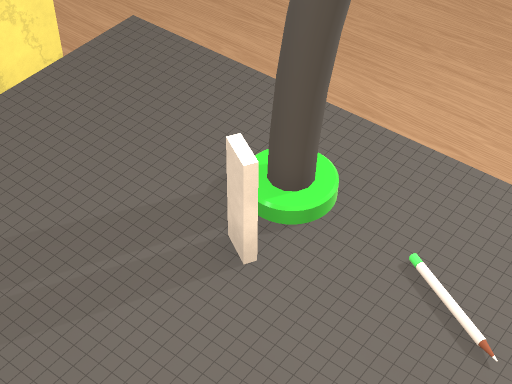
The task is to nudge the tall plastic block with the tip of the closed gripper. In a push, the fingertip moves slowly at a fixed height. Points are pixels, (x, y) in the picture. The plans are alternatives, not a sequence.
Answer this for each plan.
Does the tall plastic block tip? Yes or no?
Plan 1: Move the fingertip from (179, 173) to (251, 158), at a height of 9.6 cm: Yes
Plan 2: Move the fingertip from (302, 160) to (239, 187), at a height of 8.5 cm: Yes
